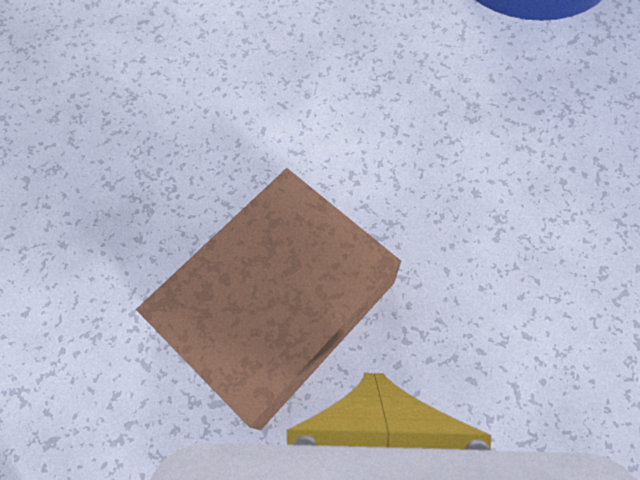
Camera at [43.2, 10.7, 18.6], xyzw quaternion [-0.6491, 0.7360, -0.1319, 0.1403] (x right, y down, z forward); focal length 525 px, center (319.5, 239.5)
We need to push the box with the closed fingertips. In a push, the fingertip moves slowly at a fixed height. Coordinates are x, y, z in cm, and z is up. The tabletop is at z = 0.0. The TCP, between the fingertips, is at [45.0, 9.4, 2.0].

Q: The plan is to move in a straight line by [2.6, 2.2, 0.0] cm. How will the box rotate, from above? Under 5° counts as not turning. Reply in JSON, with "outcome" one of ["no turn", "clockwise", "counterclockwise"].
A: {"outcome": "no turn"}

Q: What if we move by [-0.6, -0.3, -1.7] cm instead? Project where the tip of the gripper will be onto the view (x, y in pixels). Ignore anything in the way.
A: [380, 404]
